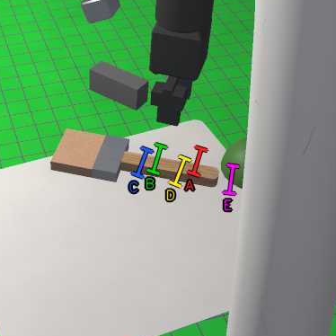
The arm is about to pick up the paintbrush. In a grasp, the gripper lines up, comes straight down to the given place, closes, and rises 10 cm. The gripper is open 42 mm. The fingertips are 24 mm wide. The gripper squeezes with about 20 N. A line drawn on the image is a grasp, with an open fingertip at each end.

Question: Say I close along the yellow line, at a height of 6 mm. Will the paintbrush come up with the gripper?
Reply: Yes.
